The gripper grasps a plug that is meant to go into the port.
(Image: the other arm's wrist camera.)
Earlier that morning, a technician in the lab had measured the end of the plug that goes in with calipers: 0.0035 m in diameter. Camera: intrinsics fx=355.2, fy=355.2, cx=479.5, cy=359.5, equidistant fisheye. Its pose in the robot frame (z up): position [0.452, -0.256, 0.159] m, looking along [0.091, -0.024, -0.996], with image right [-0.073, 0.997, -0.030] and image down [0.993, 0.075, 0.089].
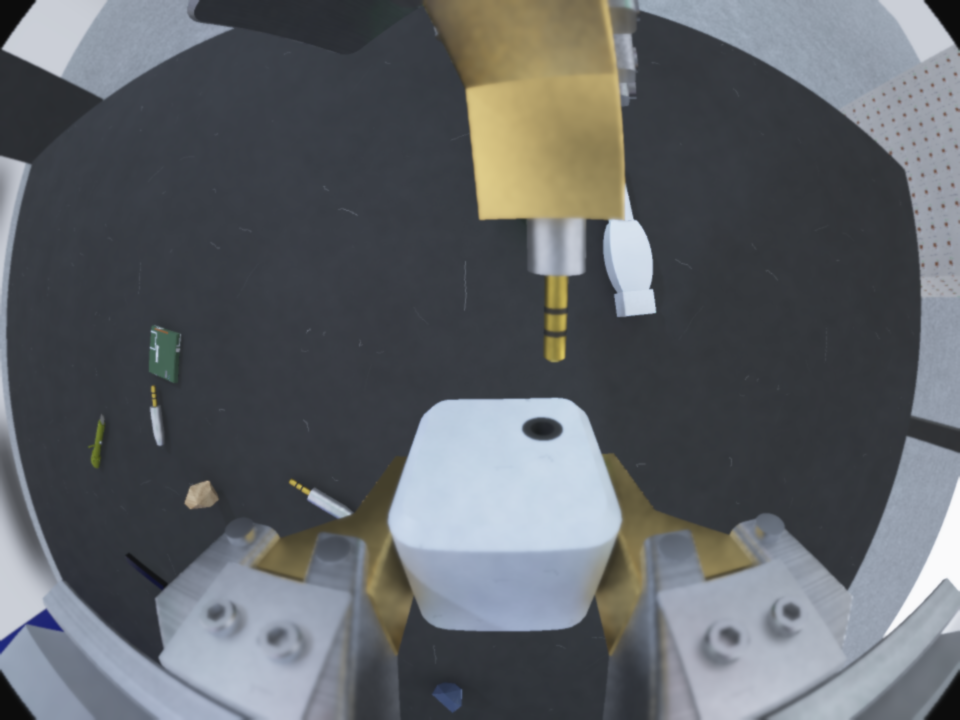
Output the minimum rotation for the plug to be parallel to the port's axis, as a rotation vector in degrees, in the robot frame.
[0, 0, 0]

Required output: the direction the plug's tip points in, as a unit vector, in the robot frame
[0.94, 0.10, -0.32]

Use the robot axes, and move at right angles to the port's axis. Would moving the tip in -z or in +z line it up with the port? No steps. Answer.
+z

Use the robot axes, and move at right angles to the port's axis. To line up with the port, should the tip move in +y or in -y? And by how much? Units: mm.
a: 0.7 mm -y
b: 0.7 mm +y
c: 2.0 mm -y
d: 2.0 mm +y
c

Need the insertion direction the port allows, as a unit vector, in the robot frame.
[0.94, 0.10, -0.32]

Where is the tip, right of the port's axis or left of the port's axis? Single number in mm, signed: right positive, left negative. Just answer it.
1.3

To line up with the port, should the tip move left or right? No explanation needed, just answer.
left

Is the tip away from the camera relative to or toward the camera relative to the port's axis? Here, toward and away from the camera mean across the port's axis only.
away

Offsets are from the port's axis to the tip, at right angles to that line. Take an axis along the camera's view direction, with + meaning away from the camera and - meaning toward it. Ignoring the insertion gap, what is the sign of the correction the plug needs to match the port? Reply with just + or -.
-

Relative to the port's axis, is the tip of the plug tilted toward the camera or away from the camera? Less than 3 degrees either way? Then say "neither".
neither

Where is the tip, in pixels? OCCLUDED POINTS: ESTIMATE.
(554,358)

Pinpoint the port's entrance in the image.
(542,428)

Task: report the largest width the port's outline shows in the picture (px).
24 px

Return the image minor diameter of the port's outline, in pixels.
14 px

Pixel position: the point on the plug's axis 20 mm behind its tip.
(556,229)

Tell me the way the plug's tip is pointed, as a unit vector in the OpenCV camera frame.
[0.04, 0.91, 0.40]

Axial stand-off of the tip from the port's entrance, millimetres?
10.0 mm

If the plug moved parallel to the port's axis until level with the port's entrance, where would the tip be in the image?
(551,412)
